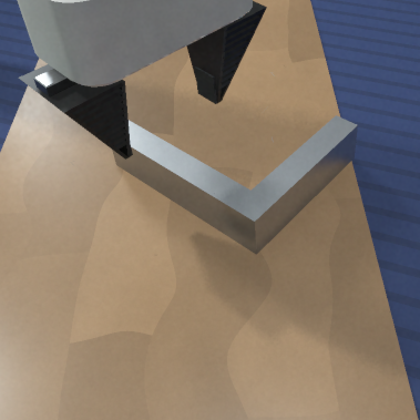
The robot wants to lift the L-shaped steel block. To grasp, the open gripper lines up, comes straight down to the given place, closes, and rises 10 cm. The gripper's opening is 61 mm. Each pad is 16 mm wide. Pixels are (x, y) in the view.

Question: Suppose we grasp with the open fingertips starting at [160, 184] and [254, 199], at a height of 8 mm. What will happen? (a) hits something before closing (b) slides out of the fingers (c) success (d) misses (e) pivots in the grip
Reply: a
